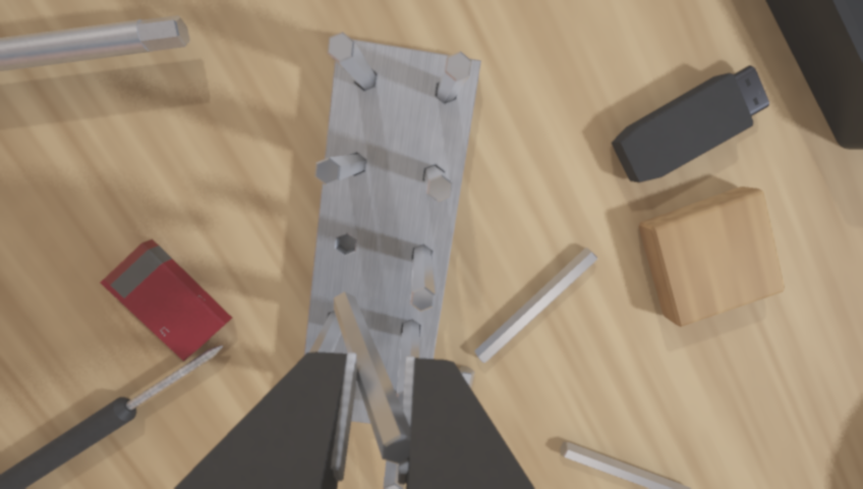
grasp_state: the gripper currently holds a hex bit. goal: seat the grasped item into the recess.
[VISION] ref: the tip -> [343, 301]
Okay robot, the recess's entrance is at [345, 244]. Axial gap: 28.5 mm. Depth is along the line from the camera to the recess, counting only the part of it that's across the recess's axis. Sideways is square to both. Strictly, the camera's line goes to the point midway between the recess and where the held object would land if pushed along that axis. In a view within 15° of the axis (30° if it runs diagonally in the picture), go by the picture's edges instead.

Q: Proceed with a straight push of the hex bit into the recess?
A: Not yet. Tilt the hex bit's tail end 20° left, pivoting on its tip. Roll it 4° clockwise, as seen from its tail end. Shift the hex bit 7.2 mm left and 4.8 mm to the near side. Then push it straight in.
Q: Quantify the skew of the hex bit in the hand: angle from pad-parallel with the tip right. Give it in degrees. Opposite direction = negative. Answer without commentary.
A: -19
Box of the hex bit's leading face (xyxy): [333, 291, 354, 311]
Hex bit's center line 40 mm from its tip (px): [385, 413]
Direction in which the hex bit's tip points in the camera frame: [-0.33, -0.35, 0.88]
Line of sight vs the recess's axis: 14°
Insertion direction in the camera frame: [-0.02, -0.20, 0.98]
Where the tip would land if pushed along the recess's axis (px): [359, 270]
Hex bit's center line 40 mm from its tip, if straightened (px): [303, 384]
